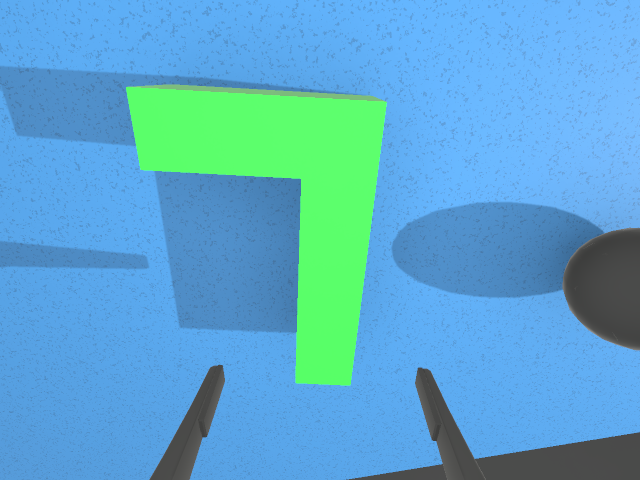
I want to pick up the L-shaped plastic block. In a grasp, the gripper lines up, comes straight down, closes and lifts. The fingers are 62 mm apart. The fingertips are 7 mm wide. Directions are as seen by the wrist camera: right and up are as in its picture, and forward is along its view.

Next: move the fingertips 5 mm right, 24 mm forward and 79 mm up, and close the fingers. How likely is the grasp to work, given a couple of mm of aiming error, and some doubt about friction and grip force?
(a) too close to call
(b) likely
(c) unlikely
c

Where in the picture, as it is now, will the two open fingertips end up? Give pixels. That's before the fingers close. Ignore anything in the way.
(254, 148) and (411, 150)

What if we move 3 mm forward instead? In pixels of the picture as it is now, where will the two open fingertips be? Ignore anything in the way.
(226, 369) and (413, 371)

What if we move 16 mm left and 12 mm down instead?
(176, 409) and (367, 412)

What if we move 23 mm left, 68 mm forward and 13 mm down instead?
(216, 346) and (335, 348)

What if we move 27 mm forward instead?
(242, 346) and (397, 348)
